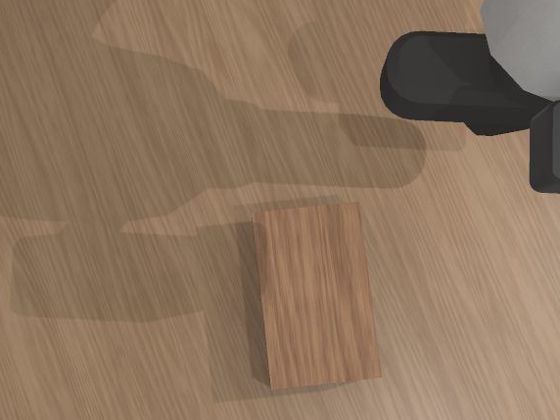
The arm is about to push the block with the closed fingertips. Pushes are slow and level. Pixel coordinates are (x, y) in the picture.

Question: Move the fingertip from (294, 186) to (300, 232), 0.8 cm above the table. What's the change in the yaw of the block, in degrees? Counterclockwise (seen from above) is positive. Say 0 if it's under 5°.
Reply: 0
